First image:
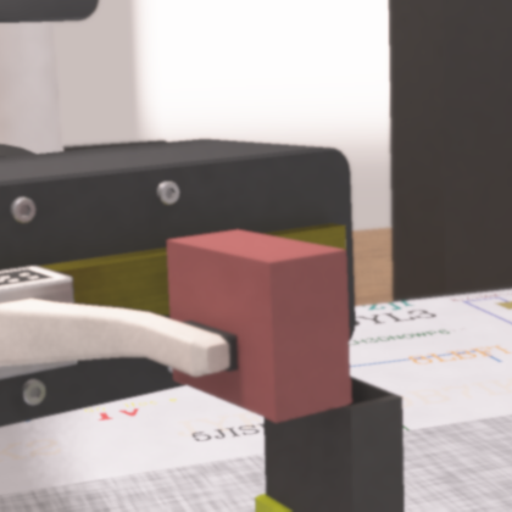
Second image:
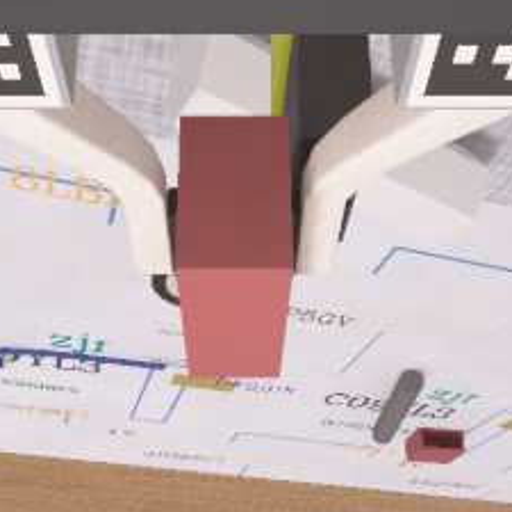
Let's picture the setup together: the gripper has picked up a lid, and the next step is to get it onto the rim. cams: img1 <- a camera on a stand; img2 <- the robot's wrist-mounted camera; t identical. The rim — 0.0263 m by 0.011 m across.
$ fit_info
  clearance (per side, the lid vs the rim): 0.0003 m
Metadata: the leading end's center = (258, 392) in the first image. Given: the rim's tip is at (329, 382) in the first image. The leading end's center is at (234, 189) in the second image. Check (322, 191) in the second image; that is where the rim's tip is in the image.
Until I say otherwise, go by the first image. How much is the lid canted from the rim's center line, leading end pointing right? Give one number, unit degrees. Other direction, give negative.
1

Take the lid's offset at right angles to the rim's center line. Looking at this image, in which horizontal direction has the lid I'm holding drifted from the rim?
To the left.

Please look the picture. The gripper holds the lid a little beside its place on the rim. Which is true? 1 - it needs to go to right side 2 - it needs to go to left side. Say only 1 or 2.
1

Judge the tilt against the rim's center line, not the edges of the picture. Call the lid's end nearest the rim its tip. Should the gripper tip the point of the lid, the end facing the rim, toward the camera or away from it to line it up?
Away from it

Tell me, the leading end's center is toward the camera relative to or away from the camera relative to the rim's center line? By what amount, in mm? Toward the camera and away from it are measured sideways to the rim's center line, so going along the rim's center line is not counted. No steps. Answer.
7.4 mm toward

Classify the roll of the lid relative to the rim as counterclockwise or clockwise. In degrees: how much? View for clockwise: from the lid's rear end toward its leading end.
2° counterclockwise
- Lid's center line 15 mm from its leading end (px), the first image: (254, 305)
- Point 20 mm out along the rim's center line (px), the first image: (326, 270)
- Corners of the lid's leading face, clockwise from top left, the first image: (173, 381), (243, 365), (351, 404), (275, 423)
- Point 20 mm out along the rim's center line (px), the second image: (326, 302)
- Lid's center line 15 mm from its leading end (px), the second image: (234, 270)
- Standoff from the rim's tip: 0.9 mm
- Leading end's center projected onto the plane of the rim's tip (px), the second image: (234, 185)
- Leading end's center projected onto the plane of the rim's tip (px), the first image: (258, 397)

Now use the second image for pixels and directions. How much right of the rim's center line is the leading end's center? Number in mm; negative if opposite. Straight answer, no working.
-14.1

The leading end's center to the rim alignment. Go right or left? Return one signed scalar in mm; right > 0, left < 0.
14.1
